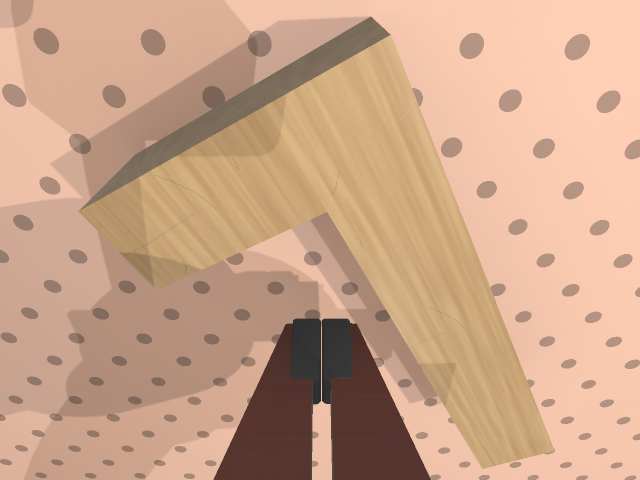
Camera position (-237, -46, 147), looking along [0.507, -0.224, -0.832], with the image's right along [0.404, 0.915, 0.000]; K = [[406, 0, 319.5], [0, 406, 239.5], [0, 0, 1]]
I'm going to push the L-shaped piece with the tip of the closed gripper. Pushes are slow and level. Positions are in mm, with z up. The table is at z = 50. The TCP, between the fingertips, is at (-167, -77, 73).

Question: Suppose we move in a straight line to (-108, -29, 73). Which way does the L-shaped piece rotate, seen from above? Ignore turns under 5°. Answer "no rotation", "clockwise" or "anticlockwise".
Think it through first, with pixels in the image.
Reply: The push goes from (321, 330) to (544, 409).
In the image, it goes mostly right.
The center of mass is at (391, 267). Projected to the push's height, it's at (396, 288).
The push's line passes below the center of mass.
Pushing right, below the center of mass, turns it counterclockwise.
Answer: anticlockwise

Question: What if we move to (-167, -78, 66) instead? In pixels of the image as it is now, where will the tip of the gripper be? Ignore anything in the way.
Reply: (317, 313)

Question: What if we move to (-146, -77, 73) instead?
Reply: (350, 378)
